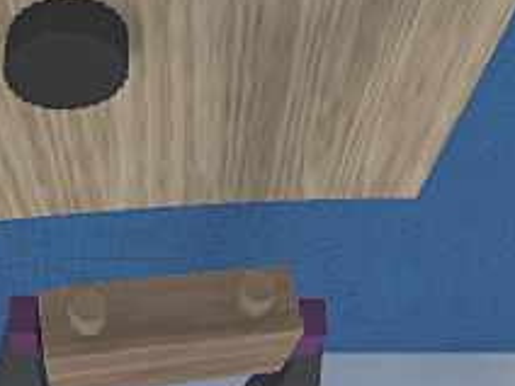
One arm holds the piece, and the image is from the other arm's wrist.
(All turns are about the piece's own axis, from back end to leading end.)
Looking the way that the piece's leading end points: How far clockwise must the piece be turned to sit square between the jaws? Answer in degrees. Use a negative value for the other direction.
-8
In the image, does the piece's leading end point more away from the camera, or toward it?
Toward
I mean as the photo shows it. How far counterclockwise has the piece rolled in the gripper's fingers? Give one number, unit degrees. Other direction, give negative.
8
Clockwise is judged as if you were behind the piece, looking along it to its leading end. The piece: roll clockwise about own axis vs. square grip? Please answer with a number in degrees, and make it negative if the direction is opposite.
8
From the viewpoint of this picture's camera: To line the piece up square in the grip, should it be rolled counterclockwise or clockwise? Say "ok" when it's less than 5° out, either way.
Clockwise
